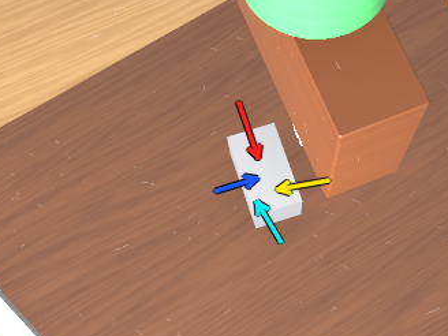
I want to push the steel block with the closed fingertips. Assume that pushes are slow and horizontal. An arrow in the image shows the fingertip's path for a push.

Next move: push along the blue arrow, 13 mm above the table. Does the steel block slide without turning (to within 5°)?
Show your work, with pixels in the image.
The push goes from [216, 191] to [256, 178].
In the image, it goes mostly right.
The center of mass is at [264, 176].
The push's line passes through the center of mass.
Pushing right, through the center of mass, slides it with almost no turn.
Answer: Yes.
